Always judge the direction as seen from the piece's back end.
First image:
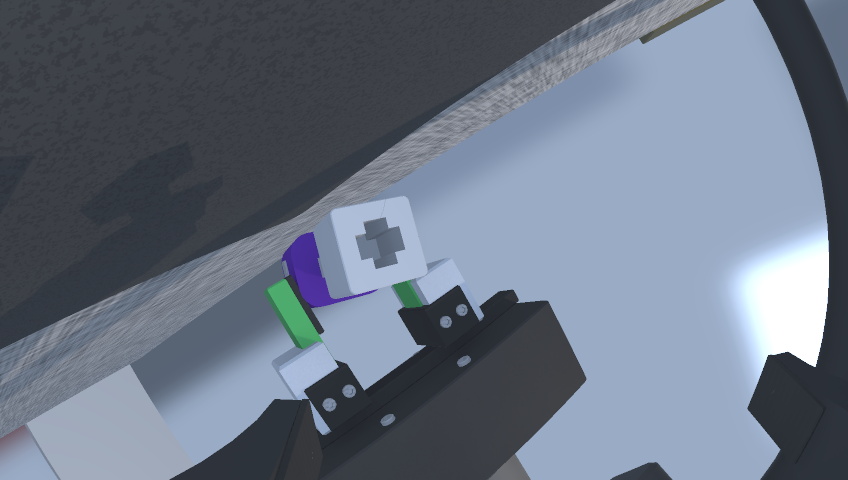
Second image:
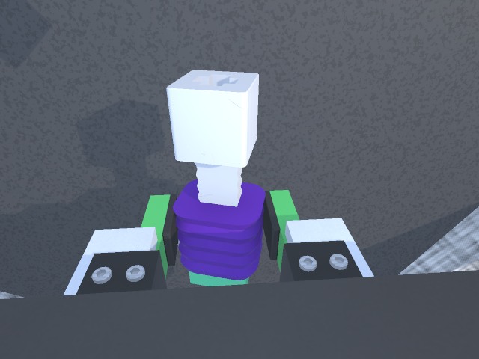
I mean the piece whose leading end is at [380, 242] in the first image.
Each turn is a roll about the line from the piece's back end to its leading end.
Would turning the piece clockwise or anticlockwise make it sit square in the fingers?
Clockwise
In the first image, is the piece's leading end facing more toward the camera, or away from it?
Toward
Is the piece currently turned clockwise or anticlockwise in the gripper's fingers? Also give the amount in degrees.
Anticlockwise, 16°
